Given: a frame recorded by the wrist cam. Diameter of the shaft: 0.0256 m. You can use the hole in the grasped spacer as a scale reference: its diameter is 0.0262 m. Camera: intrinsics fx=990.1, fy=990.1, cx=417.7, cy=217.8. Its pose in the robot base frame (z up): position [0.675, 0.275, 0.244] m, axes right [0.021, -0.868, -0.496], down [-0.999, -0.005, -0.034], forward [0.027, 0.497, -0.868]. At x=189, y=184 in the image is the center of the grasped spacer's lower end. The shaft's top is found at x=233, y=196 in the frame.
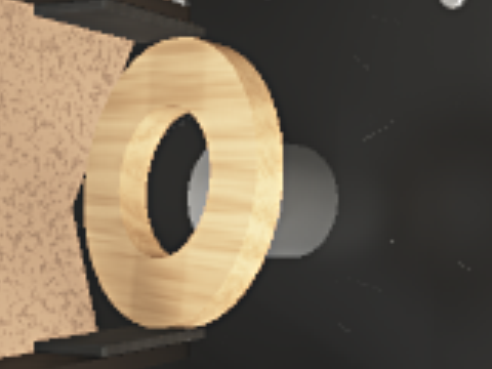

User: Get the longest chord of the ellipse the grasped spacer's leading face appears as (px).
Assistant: 285 px
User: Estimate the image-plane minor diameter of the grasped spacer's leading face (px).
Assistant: 170 px
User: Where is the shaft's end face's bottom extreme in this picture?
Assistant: x=228, y=257
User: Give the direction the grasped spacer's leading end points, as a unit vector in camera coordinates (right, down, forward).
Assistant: [0.65, 0.08, 0.75]
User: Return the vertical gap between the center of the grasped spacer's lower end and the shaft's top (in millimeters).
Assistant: 31.5 mm
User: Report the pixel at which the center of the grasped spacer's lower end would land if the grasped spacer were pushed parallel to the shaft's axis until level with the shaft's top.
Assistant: x=298, y=194
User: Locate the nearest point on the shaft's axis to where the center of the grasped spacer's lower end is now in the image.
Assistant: x=120, y=187
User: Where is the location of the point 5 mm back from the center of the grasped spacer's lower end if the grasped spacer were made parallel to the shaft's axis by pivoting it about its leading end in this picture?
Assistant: x=169, y=183
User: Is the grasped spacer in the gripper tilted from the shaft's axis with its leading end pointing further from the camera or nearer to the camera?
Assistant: nearer
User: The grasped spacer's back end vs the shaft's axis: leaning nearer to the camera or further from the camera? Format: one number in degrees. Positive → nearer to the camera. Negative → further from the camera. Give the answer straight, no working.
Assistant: -11
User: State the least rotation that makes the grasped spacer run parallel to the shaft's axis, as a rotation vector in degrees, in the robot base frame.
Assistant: [11, -3, 0]
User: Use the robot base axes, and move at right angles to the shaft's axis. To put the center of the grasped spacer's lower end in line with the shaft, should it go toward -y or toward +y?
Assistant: +y
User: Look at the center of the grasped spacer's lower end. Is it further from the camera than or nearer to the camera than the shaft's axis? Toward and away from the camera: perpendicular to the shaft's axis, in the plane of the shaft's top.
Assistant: nearer
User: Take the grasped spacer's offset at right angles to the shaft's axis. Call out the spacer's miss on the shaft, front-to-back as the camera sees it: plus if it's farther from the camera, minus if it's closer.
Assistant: -16.7 mm
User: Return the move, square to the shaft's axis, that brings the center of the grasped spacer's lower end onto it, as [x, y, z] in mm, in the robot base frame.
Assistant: [-0.2, 16.8, 0.0]
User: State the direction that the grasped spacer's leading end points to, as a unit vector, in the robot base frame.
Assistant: [-0.05, -0.20, -0.98]
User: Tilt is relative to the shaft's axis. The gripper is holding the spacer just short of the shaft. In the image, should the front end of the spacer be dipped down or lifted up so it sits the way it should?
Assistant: up
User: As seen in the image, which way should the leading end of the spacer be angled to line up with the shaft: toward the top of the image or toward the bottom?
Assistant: top
